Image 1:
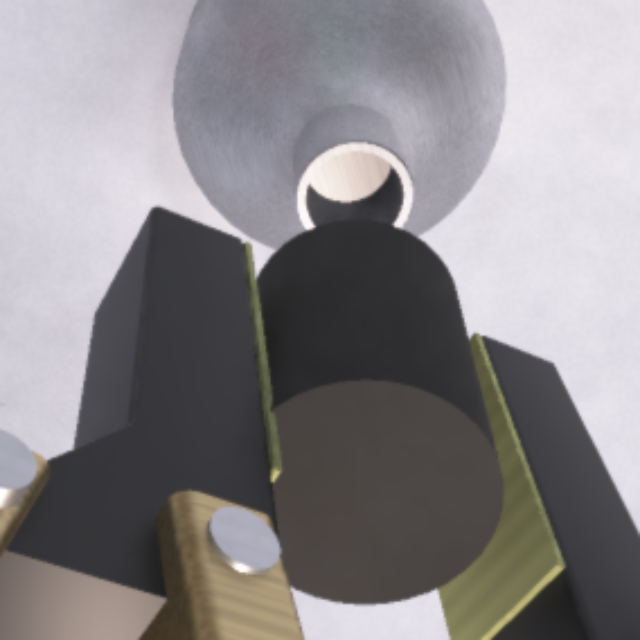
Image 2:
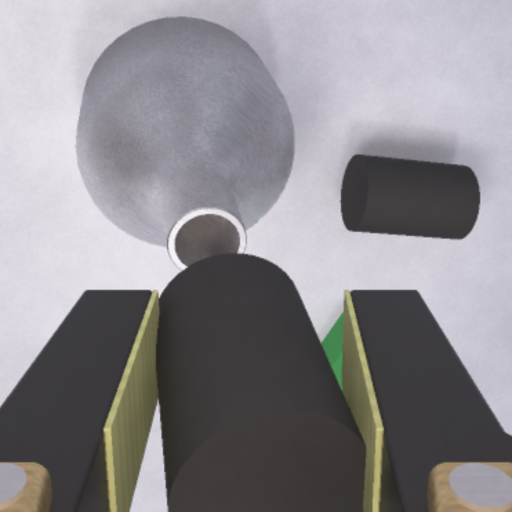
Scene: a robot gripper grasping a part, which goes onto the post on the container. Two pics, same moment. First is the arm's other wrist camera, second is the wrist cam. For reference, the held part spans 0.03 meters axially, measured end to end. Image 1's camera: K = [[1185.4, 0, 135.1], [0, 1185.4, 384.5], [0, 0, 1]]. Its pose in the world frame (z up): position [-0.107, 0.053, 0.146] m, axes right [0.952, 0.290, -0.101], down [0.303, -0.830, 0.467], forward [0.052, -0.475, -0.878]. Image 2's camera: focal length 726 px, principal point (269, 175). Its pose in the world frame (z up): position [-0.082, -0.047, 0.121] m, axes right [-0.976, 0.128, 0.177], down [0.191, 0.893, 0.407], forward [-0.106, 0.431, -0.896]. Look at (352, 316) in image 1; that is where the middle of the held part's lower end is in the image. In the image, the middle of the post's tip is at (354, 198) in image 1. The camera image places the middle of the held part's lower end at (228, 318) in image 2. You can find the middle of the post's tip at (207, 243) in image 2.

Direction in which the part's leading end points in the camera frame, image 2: [-0.19, -0.37, 0.91]
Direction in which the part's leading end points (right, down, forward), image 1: [0.13, -0.49, 0.86]
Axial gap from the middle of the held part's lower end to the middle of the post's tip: 26.0 mm
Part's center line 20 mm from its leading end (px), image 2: (254, 421)

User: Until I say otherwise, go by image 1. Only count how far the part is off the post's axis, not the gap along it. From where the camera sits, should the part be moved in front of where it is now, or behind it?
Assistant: in front

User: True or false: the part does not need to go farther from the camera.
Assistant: True
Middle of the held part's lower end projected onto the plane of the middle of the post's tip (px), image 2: (208, 226)
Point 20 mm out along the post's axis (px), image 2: (221, 312)

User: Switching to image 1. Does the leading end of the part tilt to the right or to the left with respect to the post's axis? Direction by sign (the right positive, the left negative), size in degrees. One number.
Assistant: 2

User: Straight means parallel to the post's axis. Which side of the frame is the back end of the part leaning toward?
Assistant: Left
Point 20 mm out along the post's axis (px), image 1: (366, 265)
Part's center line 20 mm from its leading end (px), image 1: (358, 424)
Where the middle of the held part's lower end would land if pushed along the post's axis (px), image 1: (338, 221)

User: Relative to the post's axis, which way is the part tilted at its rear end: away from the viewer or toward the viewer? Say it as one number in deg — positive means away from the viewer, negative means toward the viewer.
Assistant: 1

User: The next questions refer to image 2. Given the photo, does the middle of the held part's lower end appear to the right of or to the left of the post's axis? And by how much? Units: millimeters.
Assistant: 0.7 mm right

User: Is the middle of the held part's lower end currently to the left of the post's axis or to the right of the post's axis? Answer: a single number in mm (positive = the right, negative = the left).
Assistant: 0.7
